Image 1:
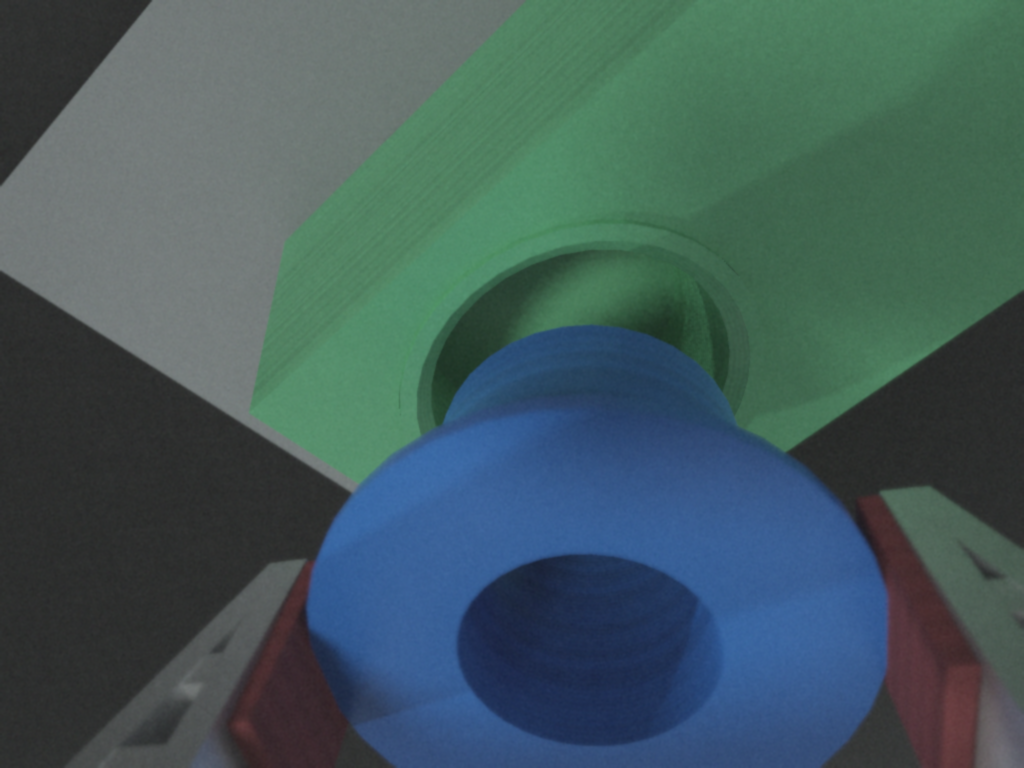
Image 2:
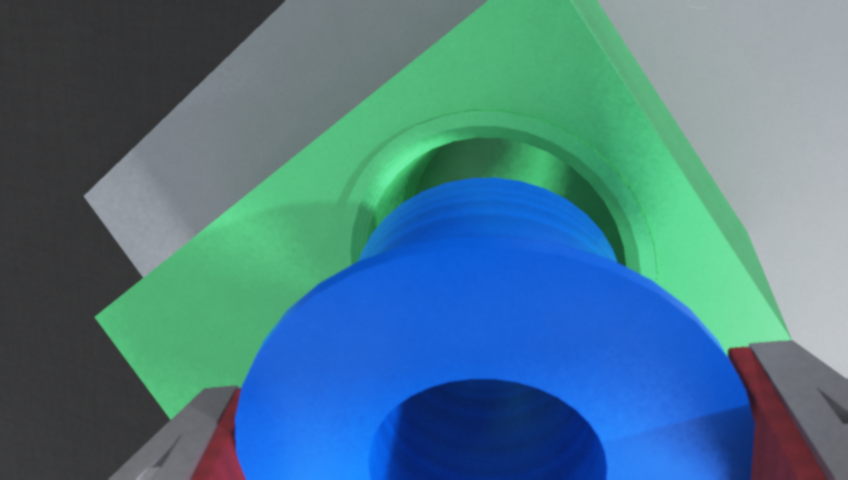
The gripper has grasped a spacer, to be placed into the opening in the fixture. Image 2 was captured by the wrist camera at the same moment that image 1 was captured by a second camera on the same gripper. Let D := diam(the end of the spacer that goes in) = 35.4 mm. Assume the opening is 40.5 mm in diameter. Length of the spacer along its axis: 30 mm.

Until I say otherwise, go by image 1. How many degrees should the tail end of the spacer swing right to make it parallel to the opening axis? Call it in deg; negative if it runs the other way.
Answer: 11
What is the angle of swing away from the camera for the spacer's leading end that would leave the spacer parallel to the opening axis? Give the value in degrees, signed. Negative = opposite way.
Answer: -12
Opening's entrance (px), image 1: (587, 398)
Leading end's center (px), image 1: (587, 462)
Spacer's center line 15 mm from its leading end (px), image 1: (587, 544)
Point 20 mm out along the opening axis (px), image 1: (631, 505)
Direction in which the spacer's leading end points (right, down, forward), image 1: [0.09, -0.46, 0.88]
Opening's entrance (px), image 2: (485, 273)
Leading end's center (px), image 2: (485, 300)
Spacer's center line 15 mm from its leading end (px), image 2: (485, 372)
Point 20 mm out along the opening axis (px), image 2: (446, 330)
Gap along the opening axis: 11.3 mm
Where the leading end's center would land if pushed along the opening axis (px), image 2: (503, 271)
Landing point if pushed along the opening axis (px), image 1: (566, 406)
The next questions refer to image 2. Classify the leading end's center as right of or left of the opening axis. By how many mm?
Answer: Right, 2.8 mm
